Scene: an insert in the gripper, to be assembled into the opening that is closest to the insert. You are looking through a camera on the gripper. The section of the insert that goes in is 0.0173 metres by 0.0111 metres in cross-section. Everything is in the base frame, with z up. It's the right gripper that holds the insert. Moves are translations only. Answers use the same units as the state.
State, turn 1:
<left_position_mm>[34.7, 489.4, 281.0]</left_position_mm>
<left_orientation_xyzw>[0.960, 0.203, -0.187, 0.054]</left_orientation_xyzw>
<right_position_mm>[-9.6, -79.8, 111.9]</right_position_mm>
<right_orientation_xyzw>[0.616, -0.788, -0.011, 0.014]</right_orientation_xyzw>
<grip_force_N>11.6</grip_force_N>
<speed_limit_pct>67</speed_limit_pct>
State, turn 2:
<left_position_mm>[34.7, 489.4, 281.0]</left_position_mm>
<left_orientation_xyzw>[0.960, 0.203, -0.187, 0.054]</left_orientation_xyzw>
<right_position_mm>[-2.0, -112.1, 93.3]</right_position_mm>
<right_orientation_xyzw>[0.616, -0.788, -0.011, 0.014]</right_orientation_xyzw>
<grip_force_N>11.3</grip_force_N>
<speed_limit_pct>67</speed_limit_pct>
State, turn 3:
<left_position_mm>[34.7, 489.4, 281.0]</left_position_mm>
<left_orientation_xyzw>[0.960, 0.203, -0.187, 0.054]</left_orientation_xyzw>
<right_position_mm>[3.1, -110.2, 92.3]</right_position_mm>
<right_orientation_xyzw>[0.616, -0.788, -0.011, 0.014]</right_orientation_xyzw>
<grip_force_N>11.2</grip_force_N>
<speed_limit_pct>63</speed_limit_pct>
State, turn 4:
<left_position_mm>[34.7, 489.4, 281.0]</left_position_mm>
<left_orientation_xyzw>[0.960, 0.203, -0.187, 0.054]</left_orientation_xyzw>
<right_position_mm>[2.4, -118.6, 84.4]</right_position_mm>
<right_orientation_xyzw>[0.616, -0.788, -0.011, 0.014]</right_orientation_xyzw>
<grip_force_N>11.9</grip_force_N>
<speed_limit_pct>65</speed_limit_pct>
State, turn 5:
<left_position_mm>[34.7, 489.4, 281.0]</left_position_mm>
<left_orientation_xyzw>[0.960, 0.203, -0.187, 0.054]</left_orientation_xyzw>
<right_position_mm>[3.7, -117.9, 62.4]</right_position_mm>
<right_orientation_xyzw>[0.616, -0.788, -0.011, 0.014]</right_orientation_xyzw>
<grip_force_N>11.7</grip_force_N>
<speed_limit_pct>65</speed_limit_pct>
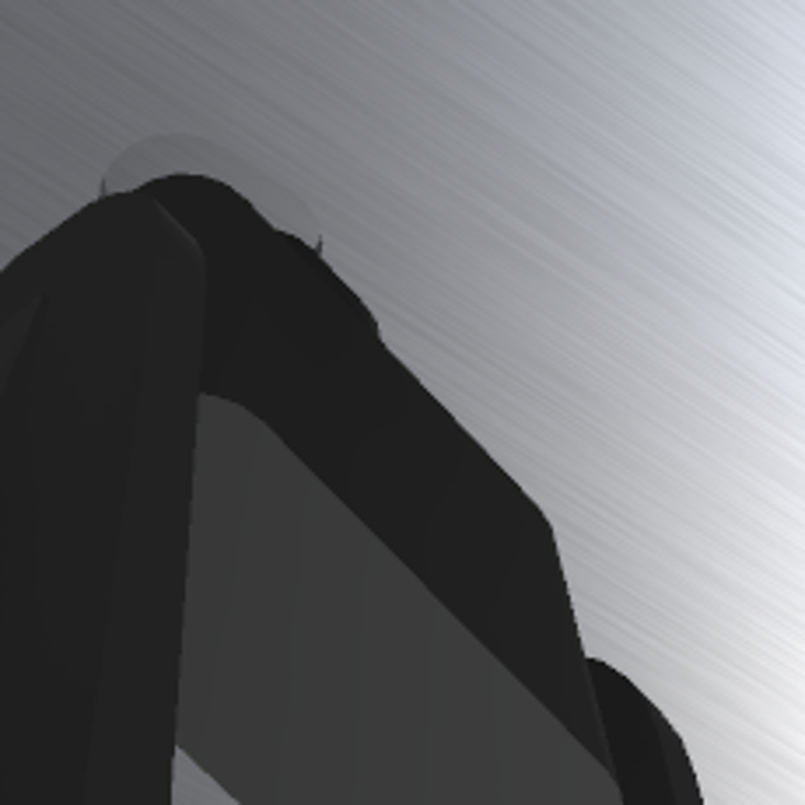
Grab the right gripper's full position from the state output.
[3.7, -117.9, 62.4]

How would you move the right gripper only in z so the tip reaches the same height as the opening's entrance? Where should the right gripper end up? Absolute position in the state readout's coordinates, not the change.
[3.7, -117.9, 56.1]

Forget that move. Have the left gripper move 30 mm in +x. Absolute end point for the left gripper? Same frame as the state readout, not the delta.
[64.7, 489.4, 281.0]
